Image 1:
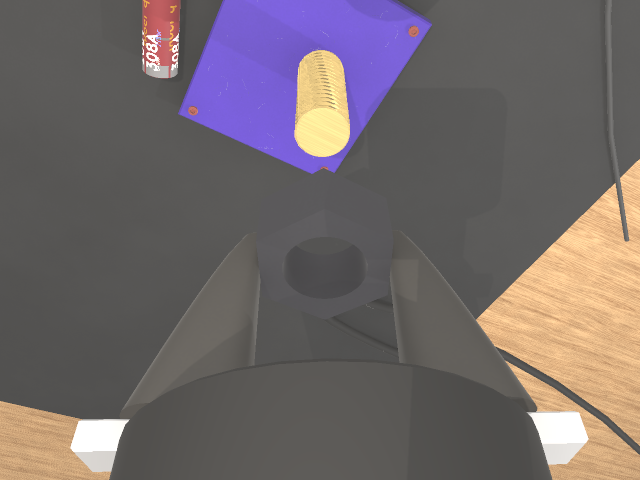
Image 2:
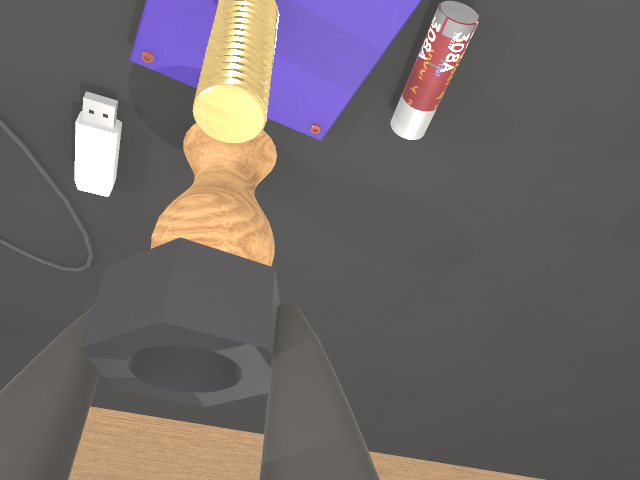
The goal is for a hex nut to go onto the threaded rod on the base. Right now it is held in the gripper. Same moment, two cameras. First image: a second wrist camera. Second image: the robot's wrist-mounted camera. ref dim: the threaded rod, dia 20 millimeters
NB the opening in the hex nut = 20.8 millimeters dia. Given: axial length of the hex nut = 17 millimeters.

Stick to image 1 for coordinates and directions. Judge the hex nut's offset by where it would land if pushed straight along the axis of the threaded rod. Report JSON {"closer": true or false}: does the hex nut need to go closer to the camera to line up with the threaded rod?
{"closer": false}
